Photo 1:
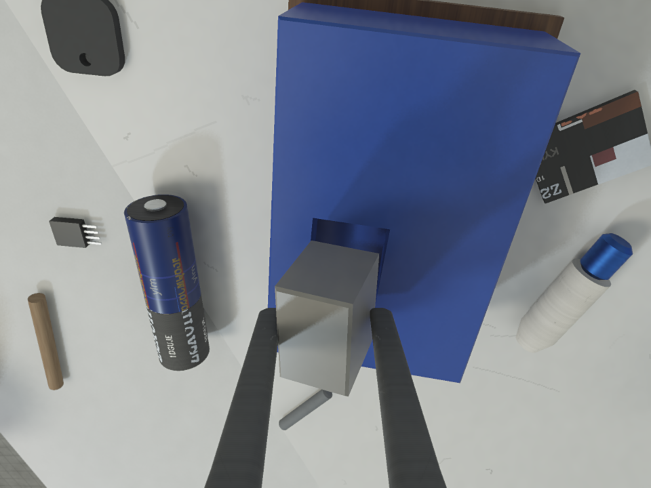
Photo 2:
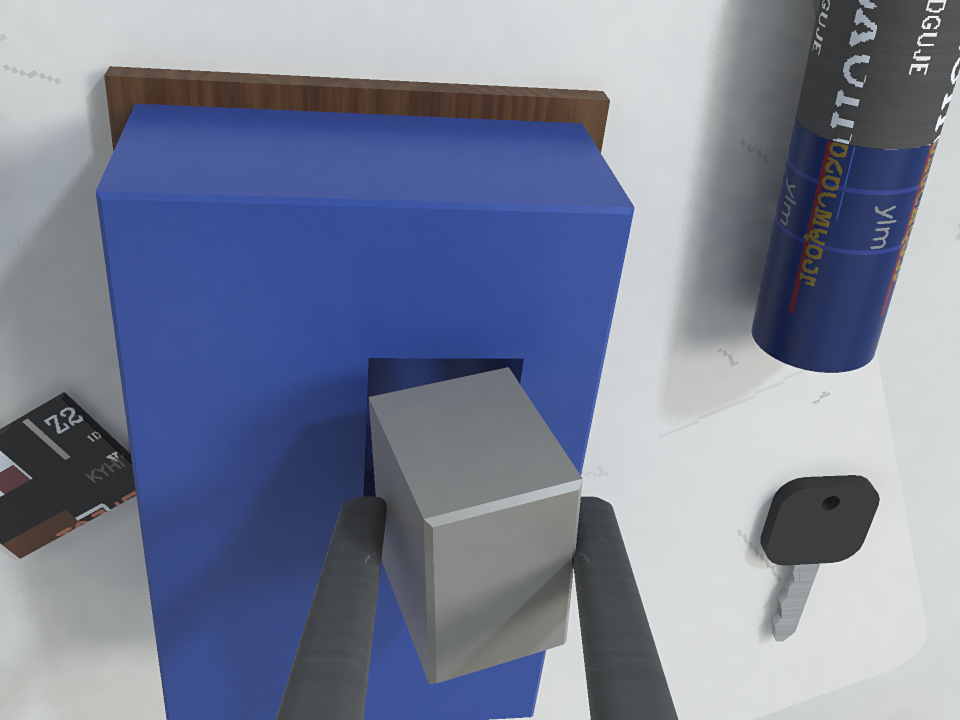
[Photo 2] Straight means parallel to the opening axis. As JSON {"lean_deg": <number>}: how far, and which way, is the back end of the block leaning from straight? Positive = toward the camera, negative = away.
{"lean_deg": -3}
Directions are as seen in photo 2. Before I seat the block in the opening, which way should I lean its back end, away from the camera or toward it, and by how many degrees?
Toward the camera, by 3 degrees.
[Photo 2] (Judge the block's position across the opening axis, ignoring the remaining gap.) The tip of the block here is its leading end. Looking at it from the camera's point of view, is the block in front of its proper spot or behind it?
front
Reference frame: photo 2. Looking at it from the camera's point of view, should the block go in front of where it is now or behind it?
behind
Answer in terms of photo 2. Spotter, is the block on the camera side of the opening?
Yes
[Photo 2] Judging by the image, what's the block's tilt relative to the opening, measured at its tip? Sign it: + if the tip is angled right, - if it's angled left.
-12°
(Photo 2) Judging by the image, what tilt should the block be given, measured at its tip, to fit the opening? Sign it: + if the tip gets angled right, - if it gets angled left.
12°
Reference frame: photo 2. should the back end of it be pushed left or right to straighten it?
left
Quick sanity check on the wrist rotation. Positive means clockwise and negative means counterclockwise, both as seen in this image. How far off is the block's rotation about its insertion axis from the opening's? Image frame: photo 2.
-5°
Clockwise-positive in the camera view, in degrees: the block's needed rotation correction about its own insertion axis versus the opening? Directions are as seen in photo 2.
5°
